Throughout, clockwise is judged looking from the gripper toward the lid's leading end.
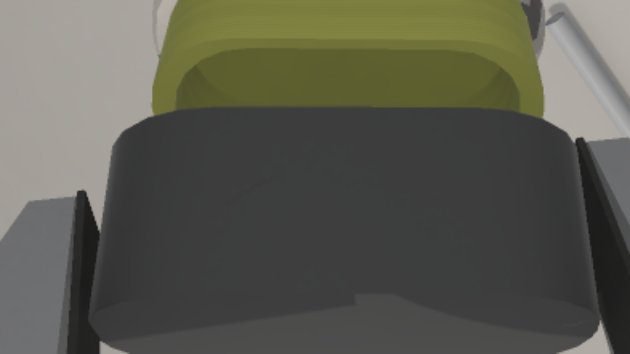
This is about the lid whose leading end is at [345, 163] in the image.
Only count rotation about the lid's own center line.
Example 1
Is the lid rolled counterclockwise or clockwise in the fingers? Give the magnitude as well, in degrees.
2° counterclockwise
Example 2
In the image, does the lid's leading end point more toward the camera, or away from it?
away
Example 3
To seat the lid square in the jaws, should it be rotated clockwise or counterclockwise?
clockwise
